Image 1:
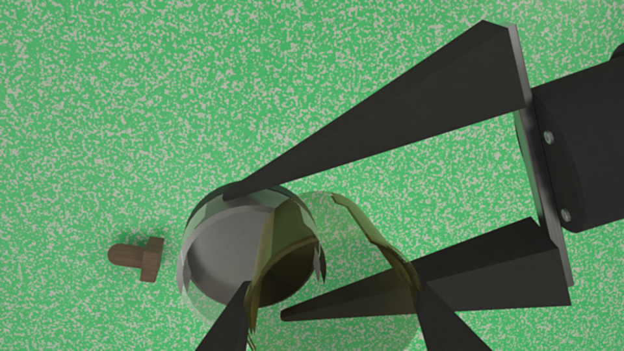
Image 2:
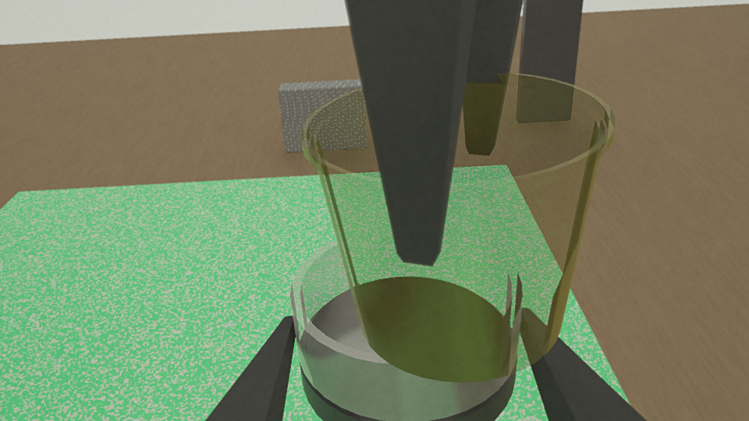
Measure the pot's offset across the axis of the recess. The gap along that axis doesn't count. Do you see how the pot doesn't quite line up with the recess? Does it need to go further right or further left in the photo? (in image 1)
It needs to go further left.
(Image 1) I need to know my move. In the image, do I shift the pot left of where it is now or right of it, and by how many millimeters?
Left of it, 27 mm
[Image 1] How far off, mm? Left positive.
-27 mm
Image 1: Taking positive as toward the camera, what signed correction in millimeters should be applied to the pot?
-18 mm
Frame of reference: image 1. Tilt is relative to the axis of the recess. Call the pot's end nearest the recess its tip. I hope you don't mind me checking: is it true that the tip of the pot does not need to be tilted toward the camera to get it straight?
Yes
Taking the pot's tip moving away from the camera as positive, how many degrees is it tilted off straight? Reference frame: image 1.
-3°
